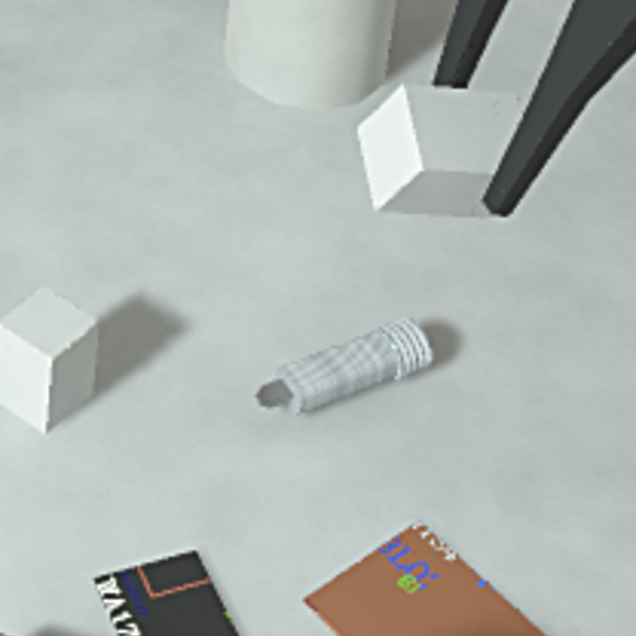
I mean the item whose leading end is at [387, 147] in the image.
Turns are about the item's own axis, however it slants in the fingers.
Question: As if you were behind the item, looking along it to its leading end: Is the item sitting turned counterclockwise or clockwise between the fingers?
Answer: Counterclockwise
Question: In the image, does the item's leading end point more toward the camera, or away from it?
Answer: Toward
